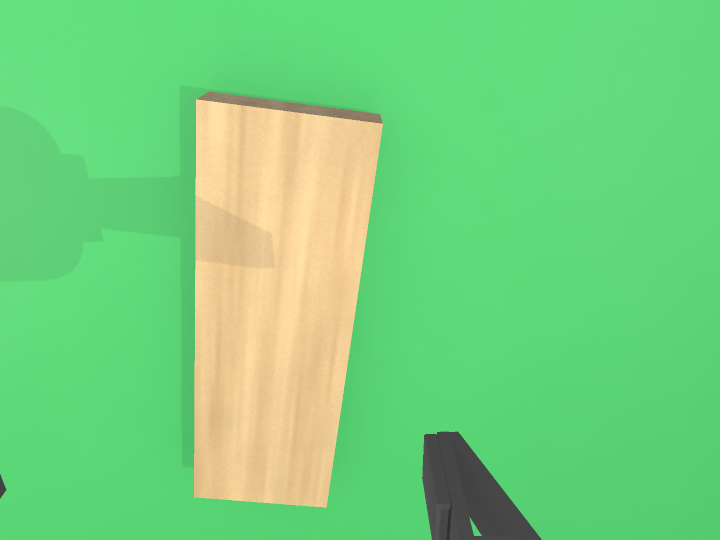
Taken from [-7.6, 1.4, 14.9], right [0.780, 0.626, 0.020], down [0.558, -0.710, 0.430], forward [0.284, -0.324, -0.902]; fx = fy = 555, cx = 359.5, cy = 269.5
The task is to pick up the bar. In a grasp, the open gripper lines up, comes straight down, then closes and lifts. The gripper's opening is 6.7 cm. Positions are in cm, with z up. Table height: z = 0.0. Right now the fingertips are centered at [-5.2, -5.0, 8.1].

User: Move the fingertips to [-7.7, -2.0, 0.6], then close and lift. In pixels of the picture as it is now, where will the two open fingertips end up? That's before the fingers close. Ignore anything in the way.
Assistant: [125, 123] and [392, 118]

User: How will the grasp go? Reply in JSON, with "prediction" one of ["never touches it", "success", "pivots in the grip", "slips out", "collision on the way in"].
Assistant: {"prediction": "success"}
